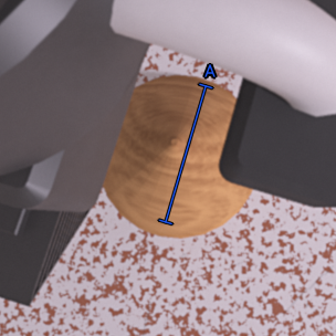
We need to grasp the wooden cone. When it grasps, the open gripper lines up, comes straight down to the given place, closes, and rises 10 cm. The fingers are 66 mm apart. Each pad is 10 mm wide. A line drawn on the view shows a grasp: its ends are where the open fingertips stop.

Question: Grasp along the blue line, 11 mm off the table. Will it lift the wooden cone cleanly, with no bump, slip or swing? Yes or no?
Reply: No
